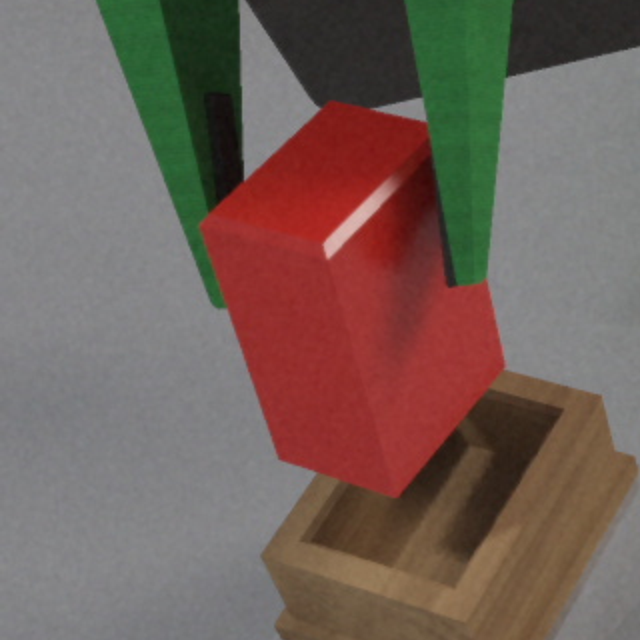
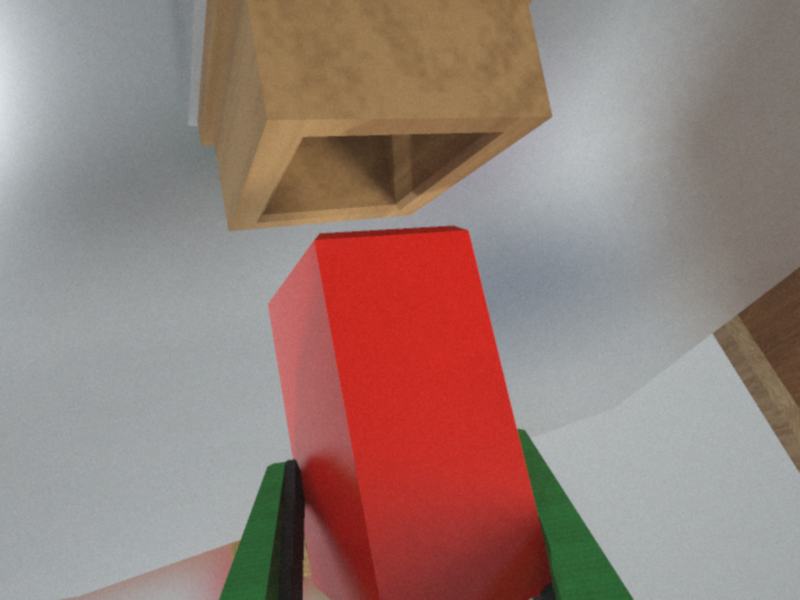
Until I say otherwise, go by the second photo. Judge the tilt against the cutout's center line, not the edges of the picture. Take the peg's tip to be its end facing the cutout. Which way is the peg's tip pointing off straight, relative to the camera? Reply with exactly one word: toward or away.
away
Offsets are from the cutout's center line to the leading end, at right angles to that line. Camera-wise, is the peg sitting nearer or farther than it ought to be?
nearer
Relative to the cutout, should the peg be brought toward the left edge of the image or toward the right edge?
It should be brought toward the right edge.
